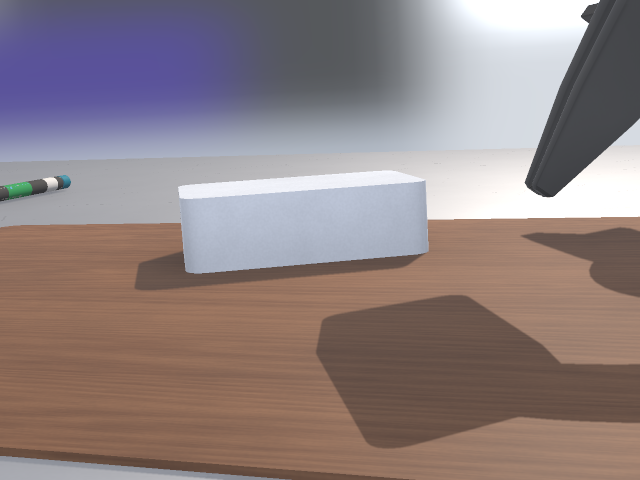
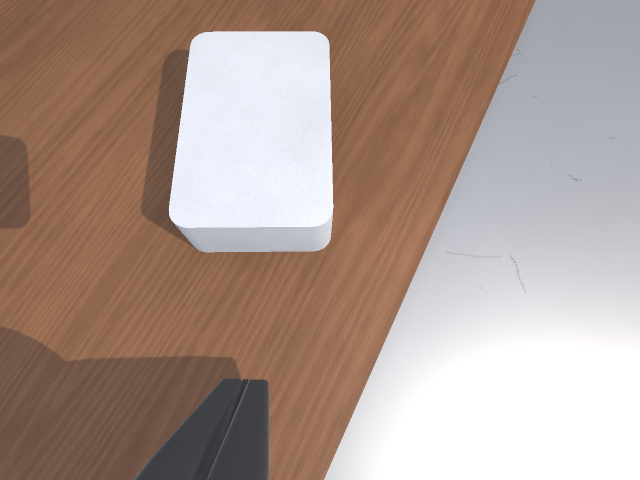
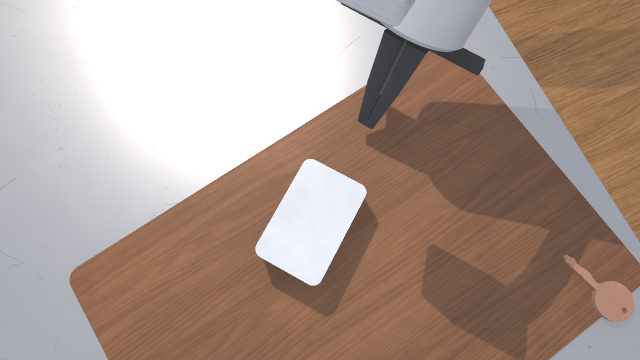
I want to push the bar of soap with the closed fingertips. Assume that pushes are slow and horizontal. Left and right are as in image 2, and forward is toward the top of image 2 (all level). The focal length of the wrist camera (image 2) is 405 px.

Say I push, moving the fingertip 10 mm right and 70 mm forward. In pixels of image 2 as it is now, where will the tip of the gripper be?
(287, 171)

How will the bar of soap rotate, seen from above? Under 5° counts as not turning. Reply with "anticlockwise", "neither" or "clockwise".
anticlockwise

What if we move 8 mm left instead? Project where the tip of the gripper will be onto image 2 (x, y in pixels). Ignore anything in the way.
(216, 388)

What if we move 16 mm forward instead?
(249, 332)

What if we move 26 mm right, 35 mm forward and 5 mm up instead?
(335, 263)

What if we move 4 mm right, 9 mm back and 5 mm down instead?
(261, 420)

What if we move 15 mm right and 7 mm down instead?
(300, 388)
